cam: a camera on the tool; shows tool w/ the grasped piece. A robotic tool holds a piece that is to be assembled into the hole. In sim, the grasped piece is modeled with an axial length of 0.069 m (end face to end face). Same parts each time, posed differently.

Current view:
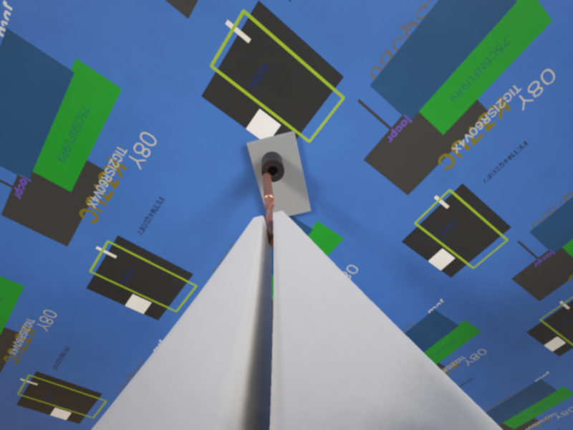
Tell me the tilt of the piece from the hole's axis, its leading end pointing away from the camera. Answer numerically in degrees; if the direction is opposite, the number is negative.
-3.0
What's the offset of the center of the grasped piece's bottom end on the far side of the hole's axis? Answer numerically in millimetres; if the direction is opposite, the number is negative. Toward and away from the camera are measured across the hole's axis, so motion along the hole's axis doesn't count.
2.7
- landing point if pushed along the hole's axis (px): (266, 175)
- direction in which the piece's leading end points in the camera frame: [-0.08, -0.48, 0.87]
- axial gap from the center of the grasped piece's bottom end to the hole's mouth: 1.0 mm

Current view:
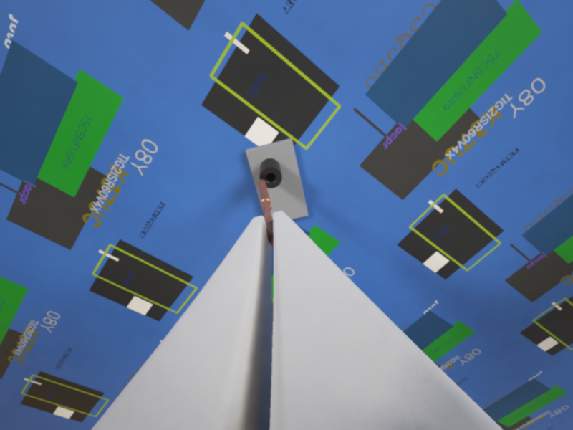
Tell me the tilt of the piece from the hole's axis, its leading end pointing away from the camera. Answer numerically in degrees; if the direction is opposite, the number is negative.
1.3
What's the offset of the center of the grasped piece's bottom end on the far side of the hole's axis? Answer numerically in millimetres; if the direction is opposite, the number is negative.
1.4
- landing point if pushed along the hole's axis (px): (261, 180)
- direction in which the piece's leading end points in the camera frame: [-0.13, -0.42, 0.90]
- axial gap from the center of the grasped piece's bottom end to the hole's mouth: 4.4 mm

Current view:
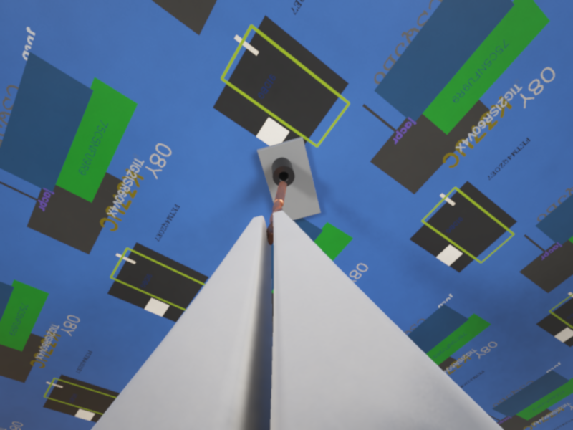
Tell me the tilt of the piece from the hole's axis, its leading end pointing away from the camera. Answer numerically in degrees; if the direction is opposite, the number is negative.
4.1
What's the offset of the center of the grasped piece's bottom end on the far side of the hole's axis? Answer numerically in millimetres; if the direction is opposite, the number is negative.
2.6
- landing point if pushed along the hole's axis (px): (282, 180)
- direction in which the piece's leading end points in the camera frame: [0.08, -0.39, 0.92]
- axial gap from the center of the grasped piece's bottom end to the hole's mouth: 7.3 mm
